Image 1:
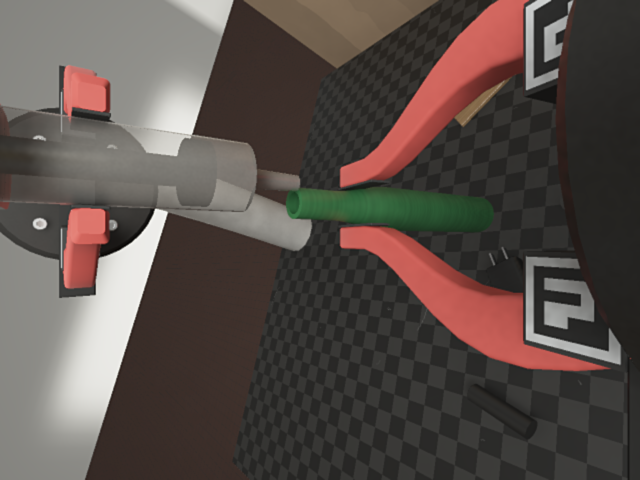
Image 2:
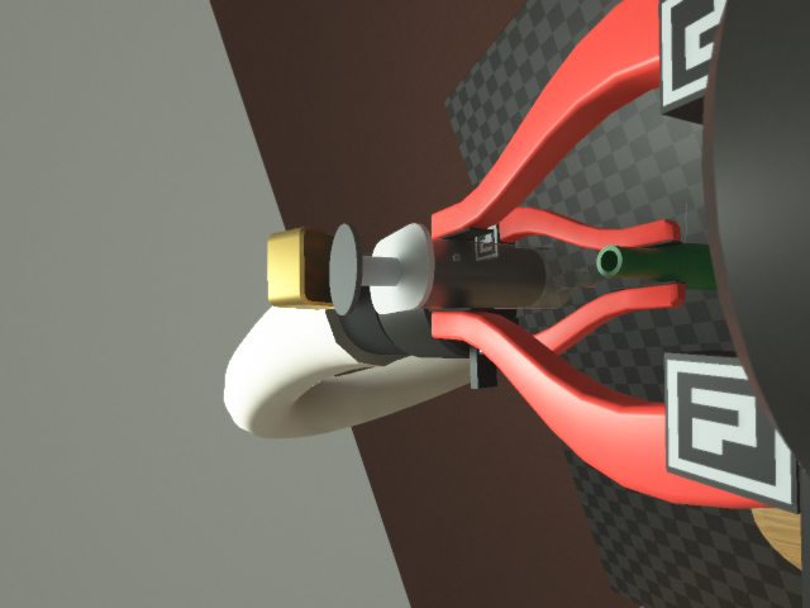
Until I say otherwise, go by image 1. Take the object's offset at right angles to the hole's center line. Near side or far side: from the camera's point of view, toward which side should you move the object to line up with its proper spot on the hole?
Far side
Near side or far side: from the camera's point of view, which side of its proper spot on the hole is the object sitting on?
Near side
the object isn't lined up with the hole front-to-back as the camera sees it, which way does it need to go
back, away from the camera
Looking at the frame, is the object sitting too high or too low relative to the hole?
Too high
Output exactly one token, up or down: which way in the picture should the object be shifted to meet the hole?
down
